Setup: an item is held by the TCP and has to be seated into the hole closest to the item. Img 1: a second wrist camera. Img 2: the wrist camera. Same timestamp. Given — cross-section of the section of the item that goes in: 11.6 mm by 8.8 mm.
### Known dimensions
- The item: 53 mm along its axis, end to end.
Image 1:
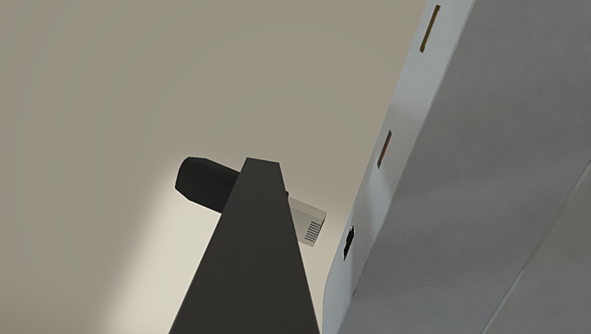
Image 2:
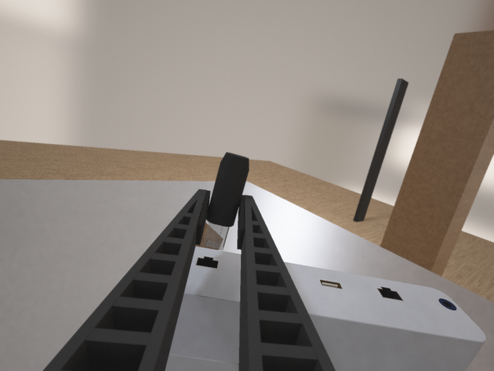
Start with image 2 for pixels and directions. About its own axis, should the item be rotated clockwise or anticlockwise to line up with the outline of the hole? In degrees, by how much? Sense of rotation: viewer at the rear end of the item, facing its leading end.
2° clockwise
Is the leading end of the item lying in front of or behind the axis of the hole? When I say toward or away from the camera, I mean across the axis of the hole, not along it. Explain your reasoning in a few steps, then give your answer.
Image 2: leading end at [213, 245], hole at [207, 263]
Image 1: leading end at [320, 229], hole at [348, 243]
Let g be the gap along the axis, d the offset away from image 2's camera, and s the offset to the right in image 2
s ≈ 1.5 mm
In image 2 it looks 9.7 mm out along the axis: 0.8 g + 0.6 d = 9.7
In image 1 it looks 10.8 mm out along the axis: 0.98 g + 0.17 d - 0.11 s = 10.8
Solving: g = 10.9 mm, d = 1.6 mm
Final answer: behind
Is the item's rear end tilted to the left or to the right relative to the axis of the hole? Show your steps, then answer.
Leading end at [213, 245]
50 mm back along its center line: [235, 161]
If it were straight, that would be at [228, 162]
The difference has a component of 7.6 px to the right
At about 1.91 px/mm, that's 7.6 / 1.91 = 4.0 mm
Its rear end leans asin(4.0 / 50) = 5° that way, so its leading end points to the left
Final answer: right
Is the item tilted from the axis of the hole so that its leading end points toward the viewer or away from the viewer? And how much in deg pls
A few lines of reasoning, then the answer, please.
If it were straight, the item would be seen about 57° from end-on
It's seen about 66° from end-on
Its rear end leans 66 - 57 = 9° away from the viewer, so its leading end points toward the viewer
Final answer: 9° toward
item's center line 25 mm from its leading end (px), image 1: [255, 202]
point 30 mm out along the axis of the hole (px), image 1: [266, 222]
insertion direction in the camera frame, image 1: [0.97, 0.25, 0.03]
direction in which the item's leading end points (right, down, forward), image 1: [0.92, 0.37, -0.07]
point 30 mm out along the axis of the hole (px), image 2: [215, 217]
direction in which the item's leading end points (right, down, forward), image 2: [-0.27, 0.95, 0.18]
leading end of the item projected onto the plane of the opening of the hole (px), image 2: [210, 261]
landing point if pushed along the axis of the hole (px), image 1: [349, 237]
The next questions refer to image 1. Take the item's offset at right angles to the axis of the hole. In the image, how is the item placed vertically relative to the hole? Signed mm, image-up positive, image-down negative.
+2.1 mm
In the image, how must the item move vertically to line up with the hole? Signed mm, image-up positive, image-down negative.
-2.1 mm
